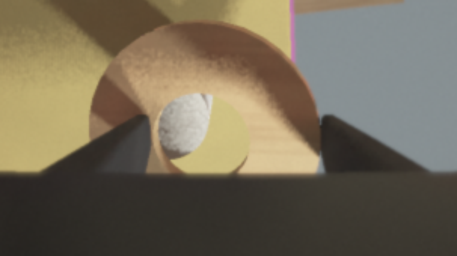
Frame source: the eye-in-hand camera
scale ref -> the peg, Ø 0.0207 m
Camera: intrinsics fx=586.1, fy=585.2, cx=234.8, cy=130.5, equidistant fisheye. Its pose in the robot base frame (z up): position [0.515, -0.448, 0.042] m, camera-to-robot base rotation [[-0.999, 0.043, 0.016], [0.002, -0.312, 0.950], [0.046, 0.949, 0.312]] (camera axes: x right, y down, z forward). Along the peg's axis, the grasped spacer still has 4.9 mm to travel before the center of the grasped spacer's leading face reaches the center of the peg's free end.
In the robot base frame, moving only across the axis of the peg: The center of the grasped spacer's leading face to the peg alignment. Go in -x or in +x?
+x

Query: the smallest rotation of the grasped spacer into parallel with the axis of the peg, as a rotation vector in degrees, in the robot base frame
[2, 0, -7]

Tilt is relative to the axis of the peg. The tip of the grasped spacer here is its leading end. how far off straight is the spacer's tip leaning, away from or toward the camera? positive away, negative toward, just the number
-4°

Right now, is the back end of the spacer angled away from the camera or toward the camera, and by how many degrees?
Away from the camera, 4 degrees

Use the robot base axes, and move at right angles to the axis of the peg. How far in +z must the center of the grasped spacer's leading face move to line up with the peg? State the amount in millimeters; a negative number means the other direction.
-2.5

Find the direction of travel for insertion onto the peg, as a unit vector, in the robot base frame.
[0.00, 1.00, 0.00]

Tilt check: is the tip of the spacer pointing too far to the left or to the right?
right

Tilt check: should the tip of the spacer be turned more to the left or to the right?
left

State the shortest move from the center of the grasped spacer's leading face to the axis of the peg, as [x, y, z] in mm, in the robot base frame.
[9.4, 0.0, -2.5]

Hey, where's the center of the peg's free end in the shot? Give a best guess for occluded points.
(164, 118)

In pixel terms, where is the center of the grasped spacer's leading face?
(204, 133)

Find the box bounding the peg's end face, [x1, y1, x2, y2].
[121, 76, 208, 159]

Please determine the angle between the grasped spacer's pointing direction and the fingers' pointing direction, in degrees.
7

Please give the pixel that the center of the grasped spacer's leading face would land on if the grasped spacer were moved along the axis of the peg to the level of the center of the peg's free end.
(205, 127)
